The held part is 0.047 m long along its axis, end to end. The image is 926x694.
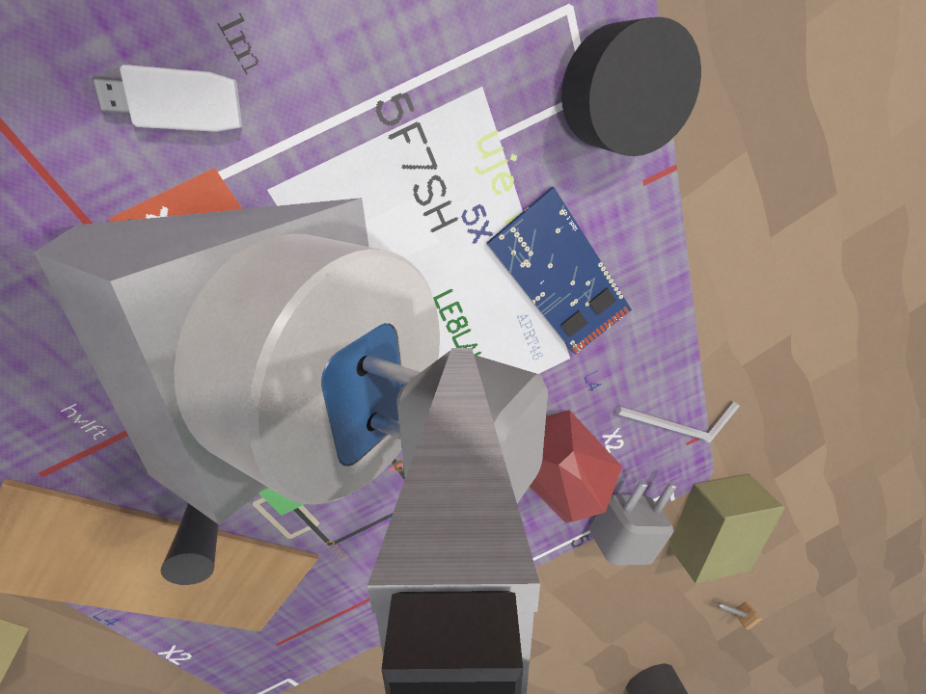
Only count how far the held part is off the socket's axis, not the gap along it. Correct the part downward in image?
Yes

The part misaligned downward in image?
No

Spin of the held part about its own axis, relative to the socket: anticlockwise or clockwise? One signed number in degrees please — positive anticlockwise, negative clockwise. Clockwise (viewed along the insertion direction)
-2.2

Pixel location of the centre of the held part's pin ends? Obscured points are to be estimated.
(370, 392)

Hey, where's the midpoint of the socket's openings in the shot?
(368, 394)

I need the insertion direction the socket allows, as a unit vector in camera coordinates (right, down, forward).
[-0.84, -0.25, 0.48]

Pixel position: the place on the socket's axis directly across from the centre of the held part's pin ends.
(369, 395)

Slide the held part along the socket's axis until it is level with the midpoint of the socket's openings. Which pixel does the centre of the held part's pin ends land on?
(370, 392)
